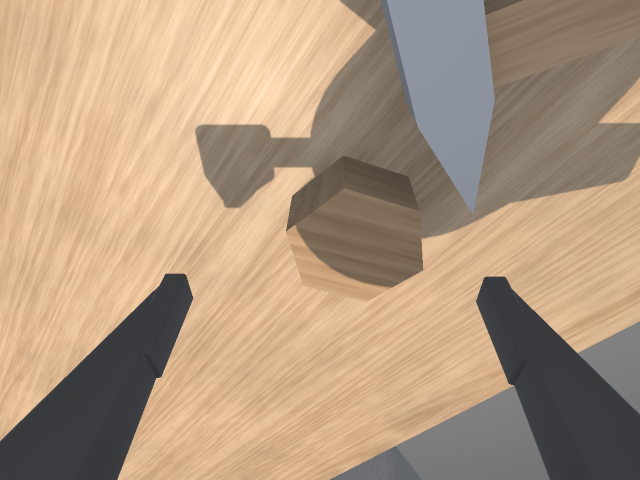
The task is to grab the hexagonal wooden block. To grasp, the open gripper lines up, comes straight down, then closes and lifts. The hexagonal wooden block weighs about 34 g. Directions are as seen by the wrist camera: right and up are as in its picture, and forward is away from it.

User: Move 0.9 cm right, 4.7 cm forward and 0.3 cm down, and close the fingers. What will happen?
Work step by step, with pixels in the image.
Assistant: Open fingertips: [241, 280] and [455, 282]
Their height above the table: 1.0 cm
Way in: clear.
The fingers overlap it by 1.6 cm from their tips.
They only catch its edge, so the first finger pushes it aside.
Answer: A finger catches its edge, and pushes it aside.
